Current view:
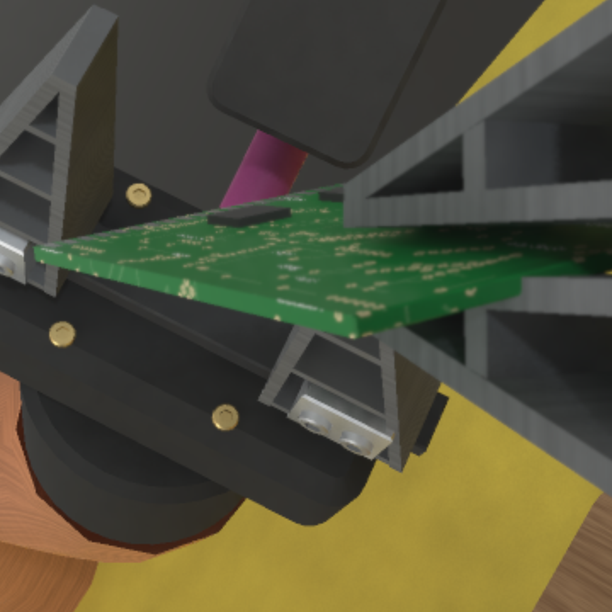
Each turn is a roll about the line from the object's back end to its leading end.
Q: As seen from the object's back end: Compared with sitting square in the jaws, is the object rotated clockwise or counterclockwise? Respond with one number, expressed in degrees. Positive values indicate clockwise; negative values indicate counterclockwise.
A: -11

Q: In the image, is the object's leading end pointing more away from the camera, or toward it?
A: Away

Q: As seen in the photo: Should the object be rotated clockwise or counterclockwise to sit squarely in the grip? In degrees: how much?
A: 11° clockwise
